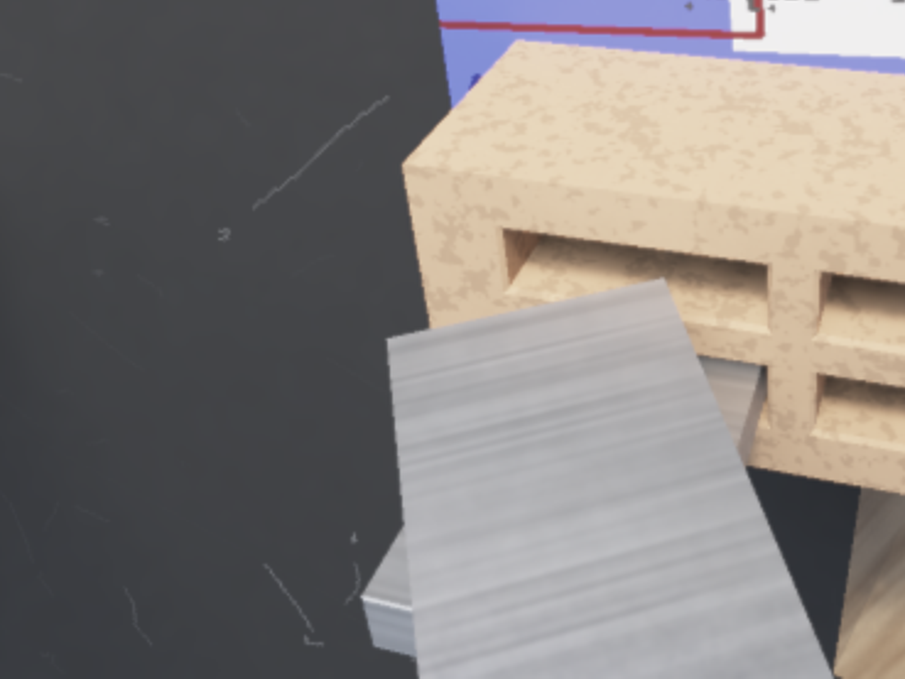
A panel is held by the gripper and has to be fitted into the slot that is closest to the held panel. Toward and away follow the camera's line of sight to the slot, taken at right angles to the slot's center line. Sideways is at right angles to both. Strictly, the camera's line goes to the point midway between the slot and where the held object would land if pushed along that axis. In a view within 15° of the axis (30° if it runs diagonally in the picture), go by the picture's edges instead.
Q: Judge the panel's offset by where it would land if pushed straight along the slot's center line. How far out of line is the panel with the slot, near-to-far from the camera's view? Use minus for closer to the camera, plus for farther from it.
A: +4 mm
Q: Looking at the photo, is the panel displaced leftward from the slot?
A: Yes
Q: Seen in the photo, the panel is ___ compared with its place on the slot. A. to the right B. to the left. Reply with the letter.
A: B
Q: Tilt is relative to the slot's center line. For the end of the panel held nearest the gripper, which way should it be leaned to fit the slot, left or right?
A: left
